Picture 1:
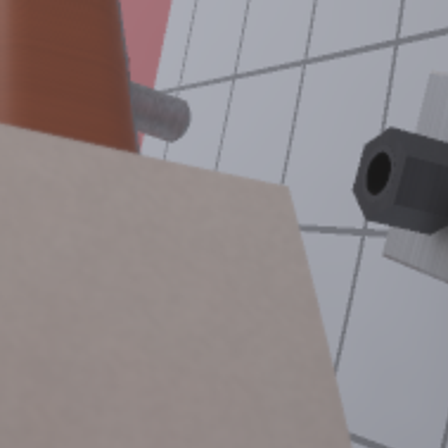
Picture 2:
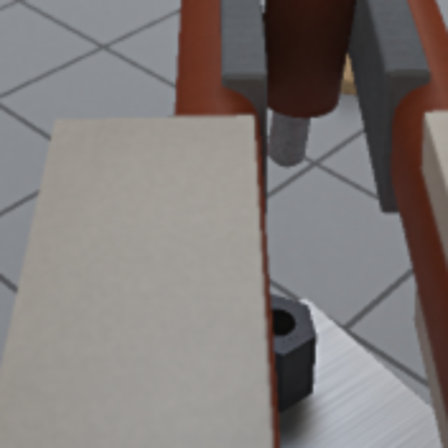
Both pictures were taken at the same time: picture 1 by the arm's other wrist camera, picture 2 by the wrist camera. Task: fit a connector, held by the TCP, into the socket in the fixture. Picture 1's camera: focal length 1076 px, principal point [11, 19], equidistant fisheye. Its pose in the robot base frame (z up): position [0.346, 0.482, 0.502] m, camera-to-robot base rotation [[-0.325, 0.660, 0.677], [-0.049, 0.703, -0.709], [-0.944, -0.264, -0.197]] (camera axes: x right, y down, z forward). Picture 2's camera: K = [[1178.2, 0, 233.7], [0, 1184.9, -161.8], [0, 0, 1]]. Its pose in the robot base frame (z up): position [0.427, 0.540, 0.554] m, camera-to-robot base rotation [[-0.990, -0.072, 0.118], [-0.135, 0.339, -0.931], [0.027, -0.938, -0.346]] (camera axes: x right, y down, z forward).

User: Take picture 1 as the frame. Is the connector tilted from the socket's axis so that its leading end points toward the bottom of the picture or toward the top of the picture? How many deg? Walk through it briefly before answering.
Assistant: Leading end at [183, 123]
10 mm back along its center line: [111, 98]
If it were straight, that would be at [108, 103]
The difference has a component of 6.1 px toward the top of the picture
At about 8.37 px/mm, that's 6.1 / 8.37 = 0.7 mm
Its back end leans asin(0.7 / 10) = 4° that way, so its leading end points toward the bottom of the picture
Final answer: Down, 4°
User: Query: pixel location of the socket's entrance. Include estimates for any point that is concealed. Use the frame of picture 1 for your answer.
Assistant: [378, 173]
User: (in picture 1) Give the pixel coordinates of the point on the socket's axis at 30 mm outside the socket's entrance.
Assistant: [178, 121]
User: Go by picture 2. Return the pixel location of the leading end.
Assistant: [284, 159]
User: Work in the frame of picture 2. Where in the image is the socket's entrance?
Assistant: [276, 322]
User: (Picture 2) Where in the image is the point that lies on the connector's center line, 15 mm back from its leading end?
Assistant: [299, 68]
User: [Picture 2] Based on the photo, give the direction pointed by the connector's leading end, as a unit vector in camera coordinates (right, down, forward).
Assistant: [-0.12, 0.93, 0.35]
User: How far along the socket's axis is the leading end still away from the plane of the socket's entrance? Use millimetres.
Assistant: 29.4 mm
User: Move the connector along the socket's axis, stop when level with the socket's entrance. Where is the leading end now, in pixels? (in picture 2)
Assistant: [276, 323]
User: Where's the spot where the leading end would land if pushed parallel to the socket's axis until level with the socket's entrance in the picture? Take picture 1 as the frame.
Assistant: [378, 174]
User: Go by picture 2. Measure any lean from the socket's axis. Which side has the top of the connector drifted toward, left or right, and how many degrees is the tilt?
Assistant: Right, 5°
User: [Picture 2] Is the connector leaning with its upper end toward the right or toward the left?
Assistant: Its upper end is leaning toward the right.
